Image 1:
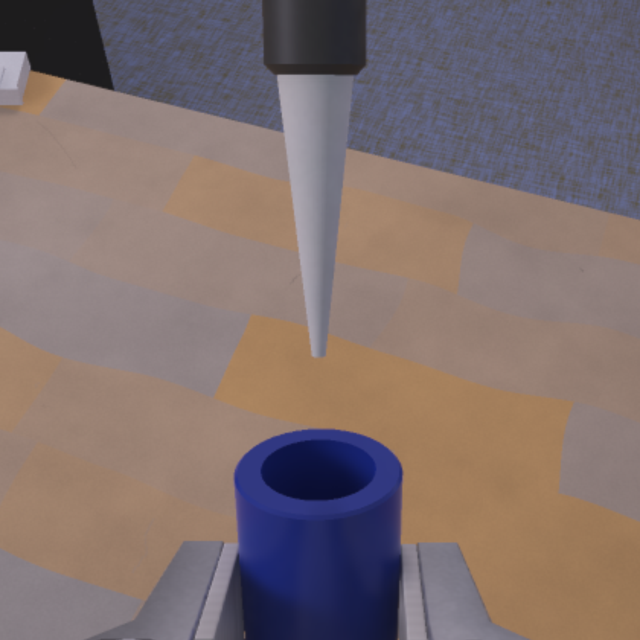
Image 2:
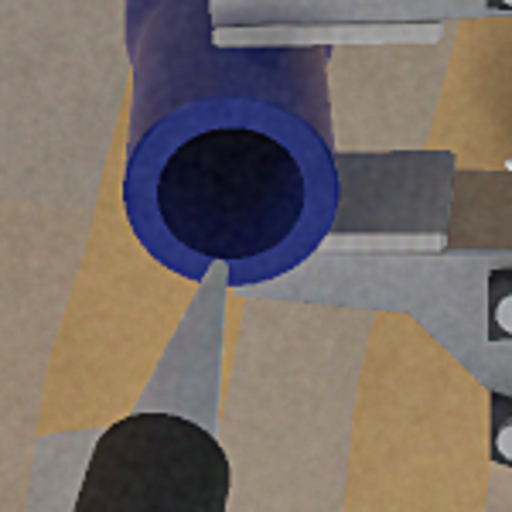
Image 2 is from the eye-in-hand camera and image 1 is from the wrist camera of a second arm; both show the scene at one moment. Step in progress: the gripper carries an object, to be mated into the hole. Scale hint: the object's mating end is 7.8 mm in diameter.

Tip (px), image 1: [318, 355]
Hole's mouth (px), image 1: [318, 468]
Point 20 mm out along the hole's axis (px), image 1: [315, 311]
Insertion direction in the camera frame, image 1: [-0.01, 0.90, 0.44]
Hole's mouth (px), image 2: [230, 194]
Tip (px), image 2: [219, 267]
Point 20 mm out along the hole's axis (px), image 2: [231, 301]
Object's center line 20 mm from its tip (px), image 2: [183, 391]
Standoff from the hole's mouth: 14 mm
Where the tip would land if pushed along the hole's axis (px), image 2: [219, 193]
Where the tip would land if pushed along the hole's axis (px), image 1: [320, 463]

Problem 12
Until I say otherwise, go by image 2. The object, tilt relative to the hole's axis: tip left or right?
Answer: Right

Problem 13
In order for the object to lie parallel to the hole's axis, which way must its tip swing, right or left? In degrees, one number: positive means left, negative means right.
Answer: 8

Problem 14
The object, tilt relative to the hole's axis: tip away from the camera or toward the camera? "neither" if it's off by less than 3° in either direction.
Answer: neither

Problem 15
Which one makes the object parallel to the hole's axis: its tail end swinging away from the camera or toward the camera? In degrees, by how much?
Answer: 1° toward

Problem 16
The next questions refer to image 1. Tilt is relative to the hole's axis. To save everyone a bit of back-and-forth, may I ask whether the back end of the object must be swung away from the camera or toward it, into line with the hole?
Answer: Toward

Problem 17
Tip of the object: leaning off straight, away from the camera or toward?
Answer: Toward
